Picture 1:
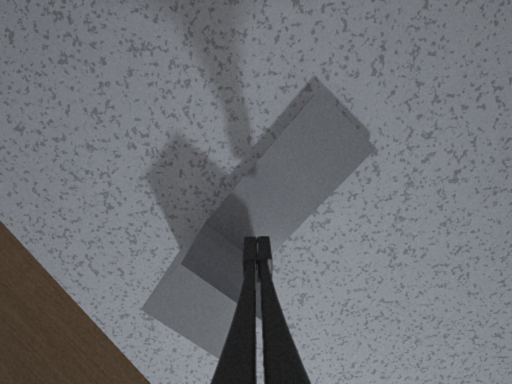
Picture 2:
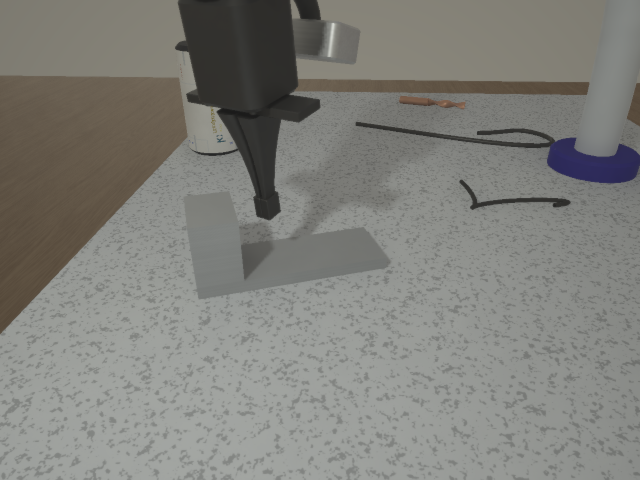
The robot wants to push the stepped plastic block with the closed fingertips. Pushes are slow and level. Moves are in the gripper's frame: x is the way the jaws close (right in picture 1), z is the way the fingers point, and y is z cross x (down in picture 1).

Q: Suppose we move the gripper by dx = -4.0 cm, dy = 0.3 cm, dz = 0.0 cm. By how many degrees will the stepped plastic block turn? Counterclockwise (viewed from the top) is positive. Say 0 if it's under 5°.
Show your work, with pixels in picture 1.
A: The push goes from (257, 247) to (177, 255).
In picture 1, it goes mostly left.
The center of mass is at (240, 244). Projected to the push's height, it's at (236, 269).
The push's line passes above the center of mass.
Pushing left, above the center of mass, turns it counterclockwise.
Answer: 11
